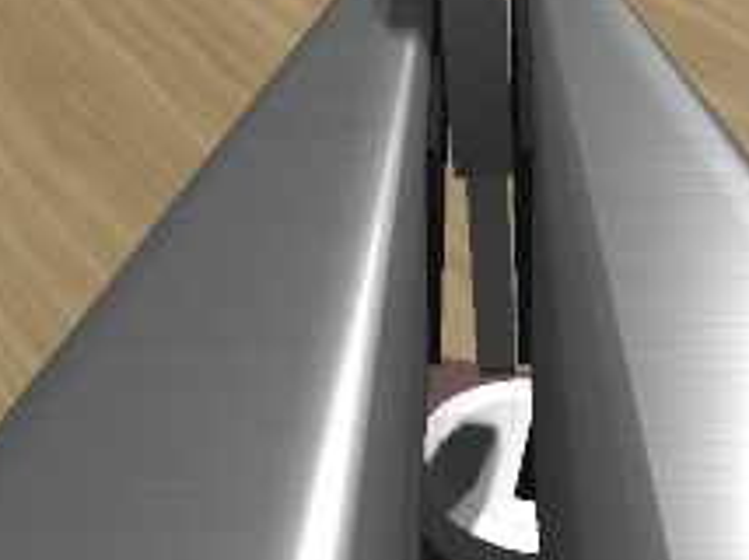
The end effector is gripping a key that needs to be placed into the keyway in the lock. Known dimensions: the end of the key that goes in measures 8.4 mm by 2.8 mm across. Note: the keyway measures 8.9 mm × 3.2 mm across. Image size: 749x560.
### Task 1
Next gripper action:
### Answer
Tilt the key's top 7.5° to the right, pivoting on its bottom. Turn it 9.6° clockwise, as seen from its top. Shift the key 4 mm to the right and 6 mm nearer to the camera. Then slide it straight in.
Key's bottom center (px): (498, 365)
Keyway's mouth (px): (544, 461)
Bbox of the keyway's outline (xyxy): [512, 418, 574, 507]
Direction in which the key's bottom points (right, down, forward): [0.05, 0.91, 0.40]
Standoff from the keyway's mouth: 4 mm
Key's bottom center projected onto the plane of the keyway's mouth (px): (494, 404)
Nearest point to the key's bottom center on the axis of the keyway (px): (549, 420)
